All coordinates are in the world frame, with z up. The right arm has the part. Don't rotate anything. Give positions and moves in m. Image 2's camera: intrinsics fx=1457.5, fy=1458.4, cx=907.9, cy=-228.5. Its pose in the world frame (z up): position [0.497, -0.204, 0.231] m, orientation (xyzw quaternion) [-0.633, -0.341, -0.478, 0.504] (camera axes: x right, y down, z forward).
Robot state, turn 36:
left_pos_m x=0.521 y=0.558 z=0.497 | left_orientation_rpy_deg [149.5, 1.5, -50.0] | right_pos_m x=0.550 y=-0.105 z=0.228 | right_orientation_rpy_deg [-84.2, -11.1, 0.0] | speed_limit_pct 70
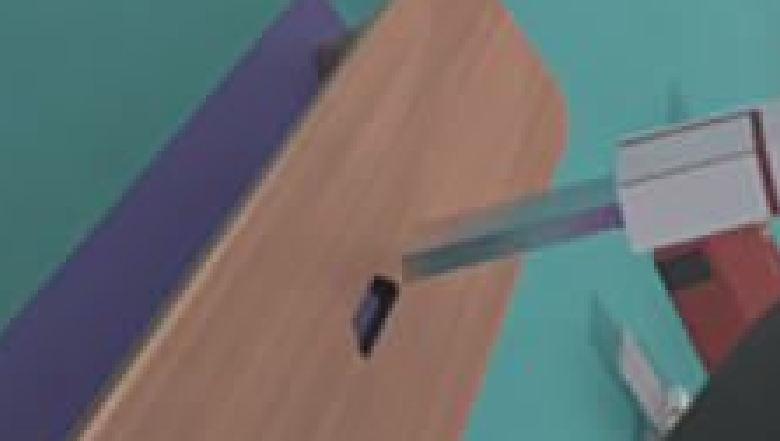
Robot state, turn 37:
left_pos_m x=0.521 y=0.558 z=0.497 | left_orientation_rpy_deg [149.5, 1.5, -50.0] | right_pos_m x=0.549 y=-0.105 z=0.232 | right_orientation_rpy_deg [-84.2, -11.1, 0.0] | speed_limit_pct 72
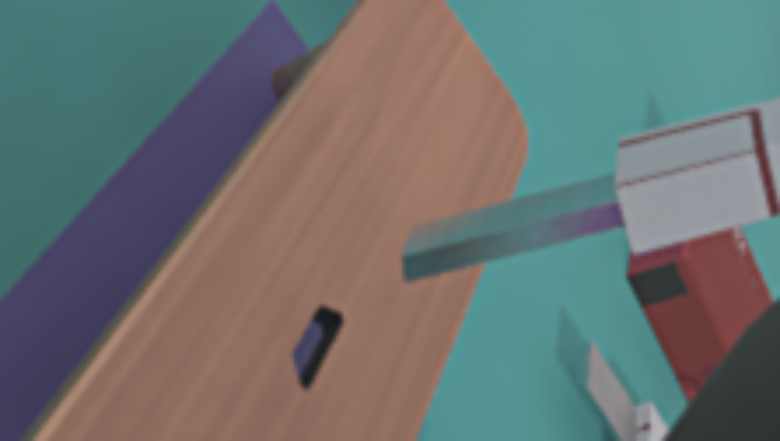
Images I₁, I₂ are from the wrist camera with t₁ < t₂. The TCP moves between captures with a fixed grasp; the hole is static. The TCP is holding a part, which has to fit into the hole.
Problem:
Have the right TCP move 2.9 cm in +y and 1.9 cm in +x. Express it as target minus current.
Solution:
x=0.019 y=0.029 z=0.000

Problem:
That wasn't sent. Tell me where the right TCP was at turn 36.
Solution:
x=0.550 y=-0.105 z=0.228

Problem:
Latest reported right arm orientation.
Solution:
[-84.2, -11.1, 0.0]
